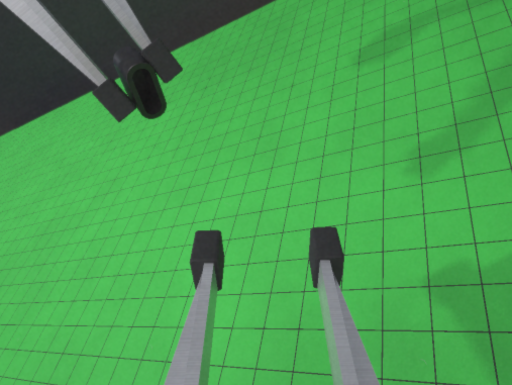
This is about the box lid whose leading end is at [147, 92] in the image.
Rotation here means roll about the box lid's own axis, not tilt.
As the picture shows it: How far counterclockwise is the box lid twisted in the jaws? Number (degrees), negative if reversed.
-18

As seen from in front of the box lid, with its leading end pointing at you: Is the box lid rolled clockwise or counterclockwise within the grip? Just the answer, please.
clockwise

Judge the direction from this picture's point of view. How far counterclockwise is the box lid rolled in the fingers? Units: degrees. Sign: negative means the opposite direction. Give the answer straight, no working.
-18
